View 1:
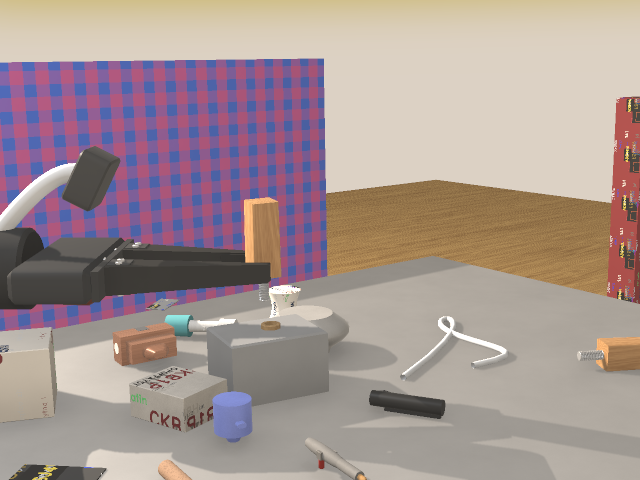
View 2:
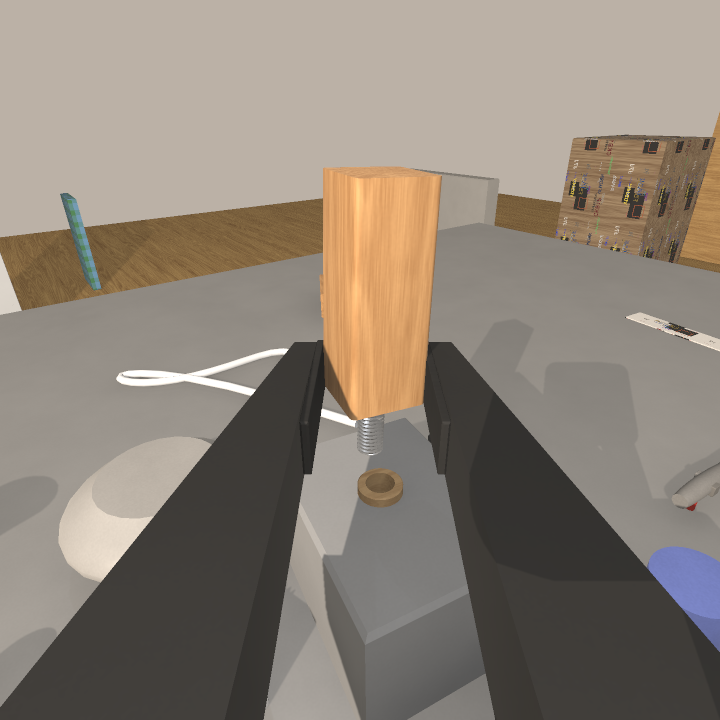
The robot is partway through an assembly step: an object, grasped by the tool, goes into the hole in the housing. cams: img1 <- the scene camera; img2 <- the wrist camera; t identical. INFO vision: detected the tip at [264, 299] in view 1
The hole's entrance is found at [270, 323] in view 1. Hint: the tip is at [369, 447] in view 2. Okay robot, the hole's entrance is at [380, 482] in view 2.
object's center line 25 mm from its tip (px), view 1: [263, 268]
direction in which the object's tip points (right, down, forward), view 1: [0.02, 0.97, 0.23]
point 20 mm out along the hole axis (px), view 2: [380, 432]
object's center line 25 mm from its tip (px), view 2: [372, 375]
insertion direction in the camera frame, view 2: [0.01, 0.88, 0.47]
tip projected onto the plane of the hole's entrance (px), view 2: [370, 492]
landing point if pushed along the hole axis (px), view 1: [265, 322]

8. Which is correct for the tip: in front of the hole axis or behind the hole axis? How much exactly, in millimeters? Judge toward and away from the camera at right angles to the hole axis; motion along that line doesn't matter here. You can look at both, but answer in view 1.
3.7 mm behind

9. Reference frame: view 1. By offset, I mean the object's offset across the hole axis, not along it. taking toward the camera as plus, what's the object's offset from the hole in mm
-3.7 mm

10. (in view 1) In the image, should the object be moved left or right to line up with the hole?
Right

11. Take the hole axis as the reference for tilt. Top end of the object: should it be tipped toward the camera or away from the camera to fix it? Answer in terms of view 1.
away

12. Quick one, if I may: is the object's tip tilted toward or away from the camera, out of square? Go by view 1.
Away
